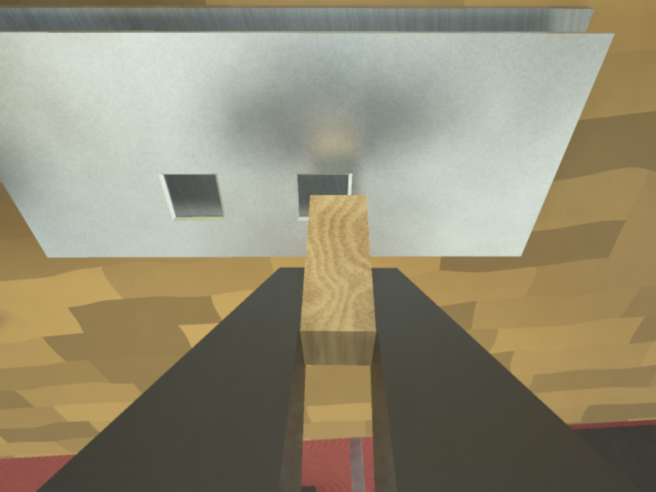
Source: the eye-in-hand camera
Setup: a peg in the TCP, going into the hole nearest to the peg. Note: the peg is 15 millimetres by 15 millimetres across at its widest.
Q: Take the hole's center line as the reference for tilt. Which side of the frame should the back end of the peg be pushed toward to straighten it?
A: Right

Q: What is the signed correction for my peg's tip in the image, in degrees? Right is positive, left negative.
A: -2°

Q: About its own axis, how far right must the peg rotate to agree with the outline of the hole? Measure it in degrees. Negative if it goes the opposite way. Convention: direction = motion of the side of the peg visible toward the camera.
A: 1

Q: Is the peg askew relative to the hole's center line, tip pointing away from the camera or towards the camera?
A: Towards

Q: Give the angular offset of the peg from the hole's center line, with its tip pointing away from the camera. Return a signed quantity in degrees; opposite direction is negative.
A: -8

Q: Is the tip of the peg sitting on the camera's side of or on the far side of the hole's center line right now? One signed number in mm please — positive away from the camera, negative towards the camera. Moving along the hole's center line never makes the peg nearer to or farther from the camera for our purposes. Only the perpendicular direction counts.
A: -1.1

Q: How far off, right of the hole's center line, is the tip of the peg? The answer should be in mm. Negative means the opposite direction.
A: 4.3
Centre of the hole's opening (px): [323, 198]
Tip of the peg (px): [338, 215]
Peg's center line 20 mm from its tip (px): [338, 270]
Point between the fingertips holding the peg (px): [338, 279]
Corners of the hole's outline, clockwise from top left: [296, 176], [349, 176], [347, 218], [299, 218]
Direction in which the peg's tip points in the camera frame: [0.02, -0.74, 0.67]
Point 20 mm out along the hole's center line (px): [322, 239]
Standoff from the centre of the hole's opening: 10.8 mm
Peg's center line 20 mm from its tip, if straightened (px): [340, 263]
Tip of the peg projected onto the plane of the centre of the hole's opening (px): [337, 194]
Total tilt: 8 deg
